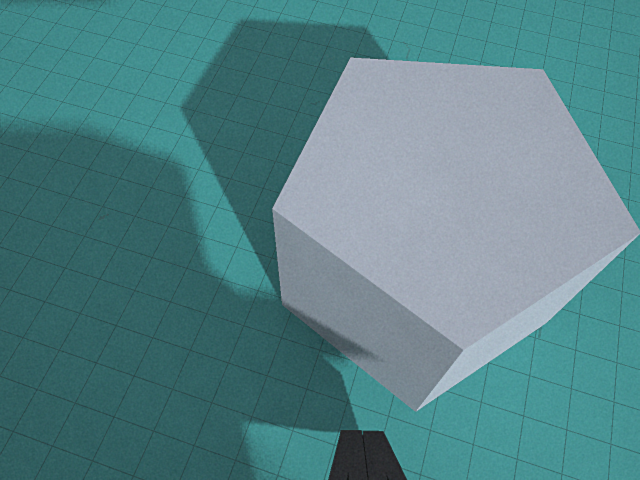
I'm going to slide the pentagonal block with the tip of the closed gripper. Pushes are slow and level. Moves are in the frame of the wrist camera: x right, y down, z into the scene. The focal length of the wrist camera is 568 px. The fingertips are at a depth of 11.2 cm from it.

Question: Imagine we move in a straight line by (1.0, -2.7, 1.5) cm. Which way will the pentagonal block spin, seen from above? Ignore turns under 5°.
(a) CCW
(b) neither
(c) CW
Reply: b
